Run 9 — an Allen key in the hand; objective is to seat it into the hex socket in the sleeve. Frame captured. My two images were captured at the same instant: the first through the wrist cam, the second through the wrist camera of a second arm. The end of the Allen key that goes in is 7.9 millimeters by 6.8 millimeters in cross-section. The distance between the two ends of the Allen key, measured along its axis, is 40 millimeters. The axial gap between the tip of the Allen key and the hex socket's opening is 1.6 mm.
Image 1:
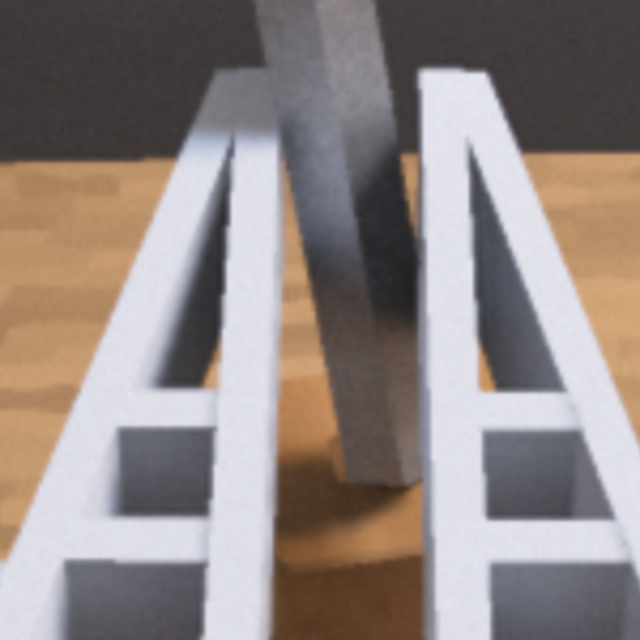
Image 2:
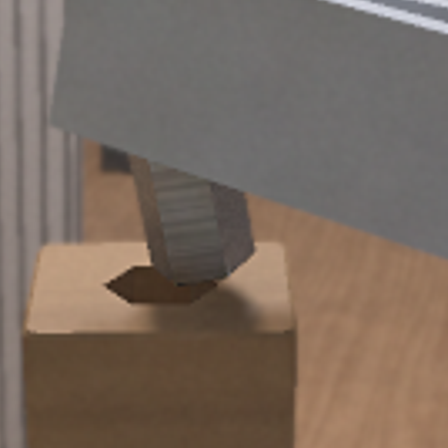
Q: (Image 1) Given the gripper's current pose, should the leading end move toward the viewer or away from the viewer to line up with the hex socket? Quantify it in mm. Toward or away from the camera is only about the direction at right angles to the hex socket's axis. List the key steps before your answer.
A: Image 1: leading end at [398, 462], hex socket at [388, 451]
Image 2: leading end at [204, 264], hex socket at [160, 285]
Let g be the gap along the axis, d the offset away from image 1's camera, and s the offset to the right in image 1
s ≈ 0.6 mm
In image 1 it looks -0.7 mm out along the axis: 0.78 g + 0.62 d = -0.7
In image 2 it looks 3.2 mm across the axis (right is positive): -0.98 d + 0.21 s = 3.2
Solving: g = 1.6 mm, d = -3.1 mm
=> Away, 3.1 mm

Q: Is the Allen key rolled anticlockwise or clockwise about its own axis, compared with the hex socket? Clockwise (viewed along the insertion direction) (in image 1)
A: Clockwise

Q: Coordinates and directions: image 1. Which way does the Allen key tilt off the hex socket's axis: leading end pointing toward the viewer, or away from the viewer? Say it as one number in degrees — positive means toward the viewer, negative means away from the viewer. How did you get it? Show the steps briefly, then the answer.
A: If it were straight, the Allen key would be seen about 51° from end-on
It's seen about 61° from end-on
Its rear end leans 61 - 51 = 10° away from the viewer, so its leading end points toward the viewer
=> 10

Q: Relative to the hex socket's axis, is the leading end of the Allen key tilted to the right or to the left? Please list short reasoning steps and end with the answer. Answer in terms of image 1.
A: Leading end at [398, 462]
30 mm back along its center line: [317, 23]
If it were straight, that would be at [387, 49]
The difference has a component of 69.9 px to the left
At about 17.25 px/mm, that's 69.9 / 17.25 = 4.1 mm
Its rear end leans asin(4.1 / 30) = 8° that way, so its leading end points to the right
=> Right

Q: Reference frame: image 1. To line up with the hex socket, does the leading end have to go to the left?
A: Yes

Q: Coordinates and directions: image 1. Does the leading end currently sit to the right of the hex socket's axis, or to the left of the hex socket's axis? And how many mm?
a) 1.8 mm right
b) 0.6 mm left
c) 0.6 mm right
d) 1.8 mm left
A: c
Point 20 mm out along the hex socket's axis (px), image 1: [380, 192]
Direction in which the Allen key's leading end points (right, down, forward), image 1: [0.16, 0.91, 0.38]
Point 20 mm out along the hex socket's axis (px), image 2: [158, 10]
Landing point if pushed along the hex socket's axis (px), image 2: [204, 284]
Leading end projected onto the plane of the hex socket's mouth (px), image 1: [399, 482]
